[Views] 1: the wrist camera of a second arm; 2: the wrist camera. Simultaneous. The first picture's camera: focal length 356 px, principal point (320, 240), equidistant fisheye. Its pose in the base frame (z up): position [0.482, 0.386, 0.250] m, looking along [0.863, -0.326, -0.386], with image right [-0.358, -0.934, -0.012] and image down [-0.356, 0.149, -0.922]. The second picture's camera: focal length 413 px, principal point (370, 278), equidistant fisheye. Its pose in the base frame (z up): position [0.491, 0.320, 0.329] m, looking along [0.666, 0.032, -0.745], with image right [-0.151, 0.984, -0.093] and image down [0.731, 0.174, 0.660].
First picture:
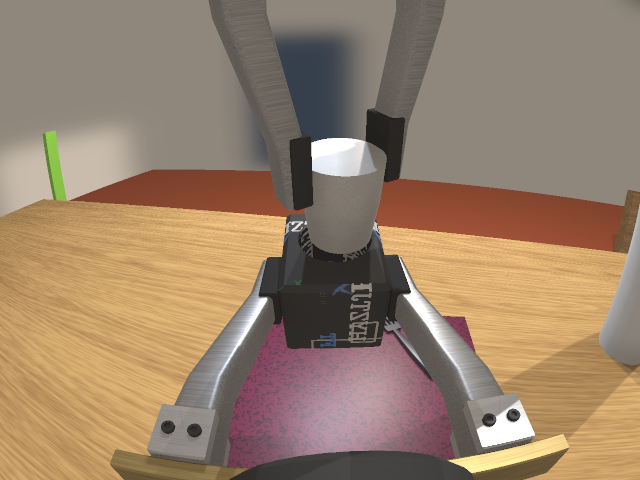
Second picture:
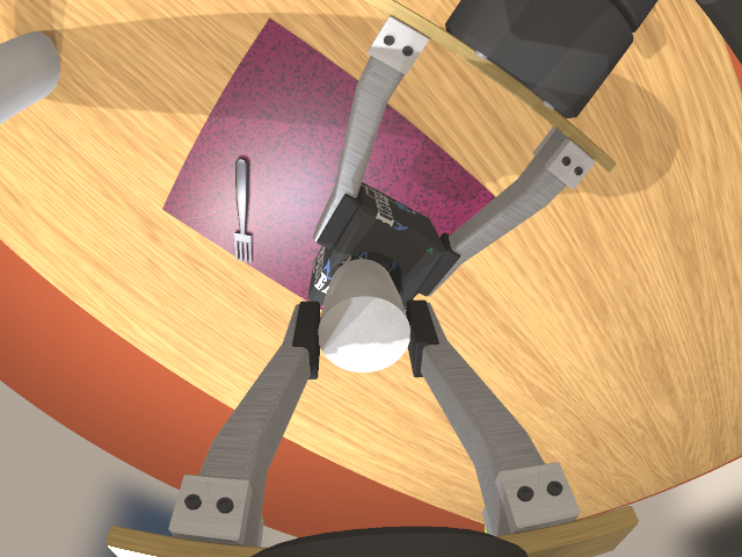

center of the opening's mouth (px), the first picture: (334, 237)
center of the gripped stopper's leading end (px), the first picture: (339, 233)
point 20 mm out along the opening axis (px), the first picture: (335, 201)
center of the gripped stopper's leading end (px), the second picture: (361, 287)
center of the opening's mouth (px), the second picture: (368, 284)
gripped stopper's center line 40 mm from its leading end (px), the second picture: (364, 336)
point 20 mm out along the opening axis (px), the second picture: (370, 307)
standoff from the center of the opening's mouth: 0 mm
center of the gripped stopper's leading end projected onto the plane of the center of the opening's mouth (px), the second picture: (361, 286)
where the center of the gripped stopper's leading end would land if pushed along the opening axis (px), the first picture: (339, 234)
